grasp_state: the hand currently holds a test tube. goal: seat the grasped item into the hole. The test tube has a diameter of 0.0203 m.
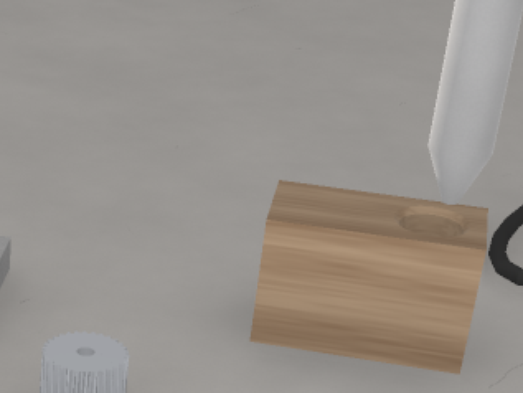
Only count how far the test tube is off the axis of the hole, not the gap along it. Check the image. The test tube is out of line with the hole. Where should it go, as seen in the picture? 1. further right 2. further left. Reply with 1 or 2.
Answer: 2
